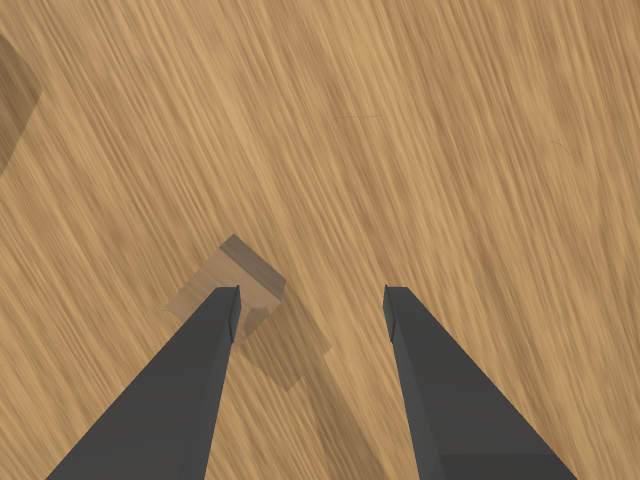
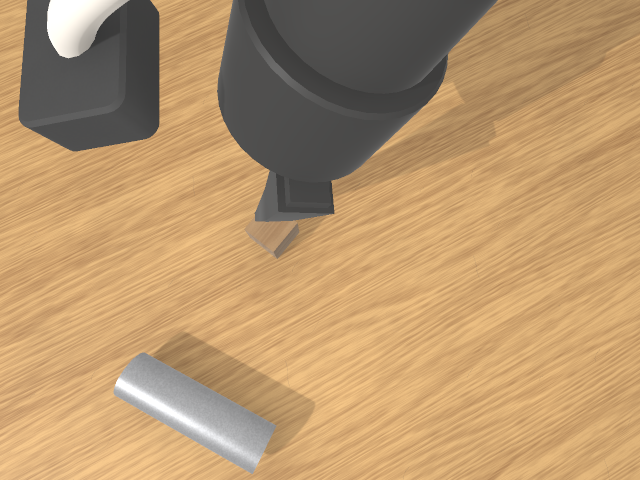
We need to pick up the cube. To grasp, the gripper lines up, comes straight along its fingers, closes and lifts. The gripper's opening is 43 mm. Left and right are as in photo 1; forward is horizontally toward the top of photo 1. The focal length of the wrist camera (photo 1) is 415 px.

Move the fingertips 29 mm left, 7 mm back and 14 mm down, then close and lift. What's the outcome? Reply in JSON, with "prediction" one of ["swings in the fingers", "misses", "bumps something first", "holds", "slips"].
{"prediction": "holds"}

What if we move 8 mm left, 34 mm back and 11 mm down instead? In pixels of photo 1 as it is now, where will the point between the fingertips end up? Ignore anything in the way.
[289, 381]

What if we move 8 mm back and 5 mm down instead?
[312, 315]

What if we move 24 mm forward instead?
[312, 216]

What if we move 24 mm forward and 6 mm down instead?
[312, 214]

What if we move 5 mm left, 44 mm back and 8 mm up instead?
[297, 446]

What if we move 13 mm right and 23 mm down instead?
[349, 275]

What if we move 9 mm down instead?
[312, 287]
